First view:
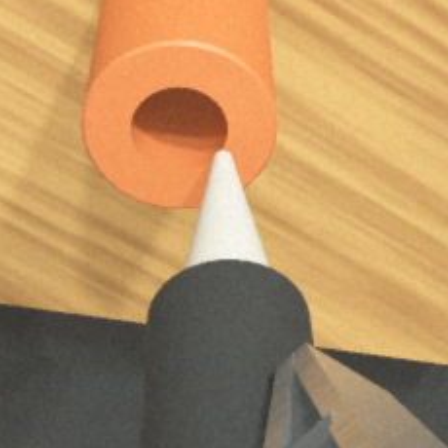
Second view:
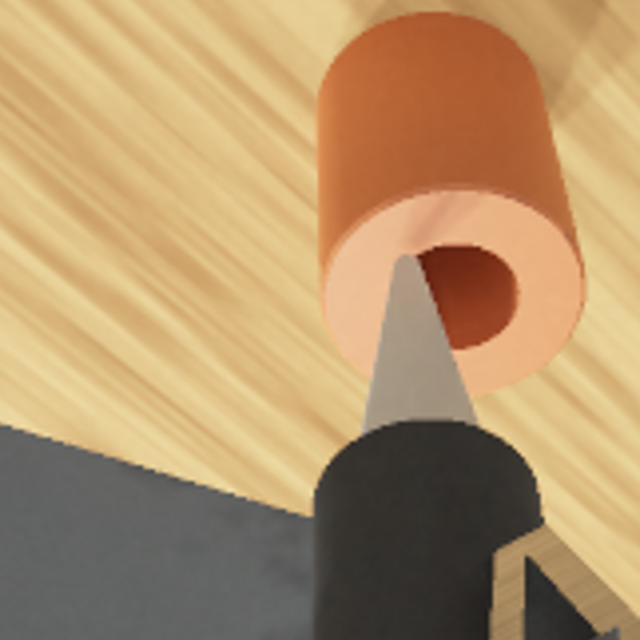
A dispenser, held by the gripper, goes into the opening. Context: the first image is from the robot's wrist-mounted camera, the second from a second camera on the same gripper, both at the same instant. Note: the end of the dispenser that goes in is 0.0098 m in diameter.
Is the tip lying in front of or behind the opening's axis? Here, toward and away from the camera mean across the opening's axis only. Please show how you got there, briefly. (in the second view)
The second view: tip at [406, 265], opening at [453, 298]
The first view: tip at [222, 158], opening at [179, 129]
Let g be the gap along the axis, d the offset away from the second view's camera, and s the offset to the right in the second view
s ≈ -3.3 mm
In the second view it looks -2.9 mm out along the axis: 0.6 g + 0.8 d + 0.02 s = -2.9
In the first view it looks 2.9 mm out along the axis: 0.52 g - 0.79 d + 0.34 s = 2.9
Solving: g = 1.1 mm, d = -4.4 mm
Final answer: in front
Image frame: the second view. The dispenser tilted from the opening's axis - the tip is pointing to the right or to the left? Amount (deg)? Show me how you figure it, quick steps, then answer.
Tip at [406, 265]
30 mm back along its center line: [429, 545]
If it were straight, that would be at [433, 550]
The difference has a component of 3.5 px to the left
At about 16.3 px/mm, that's 3.5 / 16.3 = 0.2 mm
Its back end leans asin(0.2 / 30) = 0° that way
Final answer: 0 degrees
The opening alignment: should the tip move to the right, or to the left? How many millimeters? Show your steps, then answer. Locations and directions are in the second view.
Tip at [406, 265], opening at [453, 298]
Gap along the axis ≈ 1.0 mm
Pushed straight in, it lands at [405, 257]
Its miss has a component of 42.7 px to the left
Scale that way ≈ 13.0 px/mm
Offset = 42.7 / 13.0 = 3.3 mm
Final answer: 3.3 mm right
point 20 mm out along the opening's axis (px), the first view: [174, 242]
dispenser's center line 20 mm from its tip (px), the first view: [226, 277]
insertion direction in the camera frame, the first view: [0.02, -0.49, 0.87]
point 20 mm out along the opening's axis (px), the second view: [476, 474]
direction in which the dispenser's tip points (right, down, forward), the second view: [-0.01, -0.52, 0.85]
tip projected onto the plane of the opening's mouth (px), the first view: [222, 153]
